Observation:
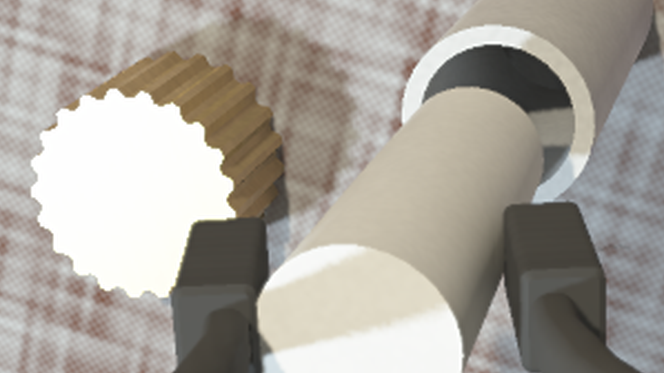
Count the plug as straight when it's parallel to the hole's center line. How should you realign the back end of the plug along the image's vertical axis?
Tilt it up
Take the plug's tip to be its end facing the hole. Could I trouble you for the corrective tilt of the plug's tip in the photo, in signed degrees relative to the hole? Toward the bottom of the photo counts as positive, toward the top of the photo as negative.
+2°
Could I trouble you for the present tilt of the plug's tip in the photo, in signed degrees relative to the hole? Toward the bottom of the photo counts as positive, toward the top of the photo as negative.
-2°
